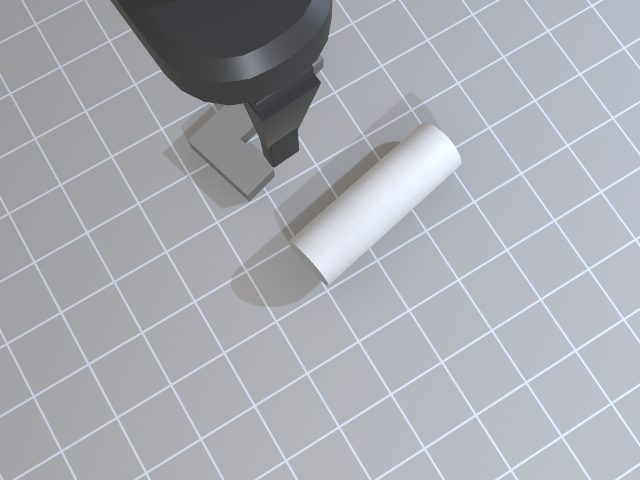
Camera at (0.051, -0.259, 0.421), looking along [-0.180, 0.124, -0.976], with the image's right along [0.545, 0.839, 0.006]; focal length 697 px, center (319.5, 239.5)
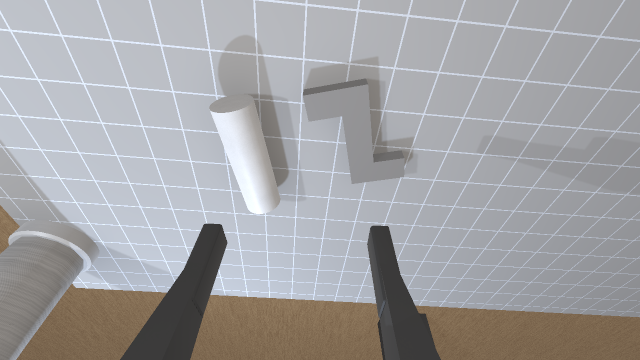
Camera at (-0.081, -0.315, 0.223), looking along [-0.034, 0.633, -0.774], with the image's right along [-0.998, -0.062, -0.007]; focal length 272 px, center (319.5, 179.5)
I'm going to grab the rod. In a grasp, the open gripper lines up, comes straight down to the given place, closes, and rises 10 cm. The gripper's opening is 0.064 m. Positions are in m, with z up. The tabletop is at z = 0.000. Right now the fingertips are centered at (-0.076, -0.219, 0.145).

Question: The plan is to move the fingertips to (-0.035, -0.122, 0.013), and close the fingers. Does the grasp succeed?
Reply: Yes

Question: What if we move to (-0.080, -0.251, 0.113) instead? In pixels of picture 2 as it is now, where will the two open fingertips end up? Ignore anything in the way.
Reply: (243, 136) and (381, 138)

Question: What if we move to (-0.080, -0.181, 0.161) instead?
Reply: (236, 310) and (366, 312)
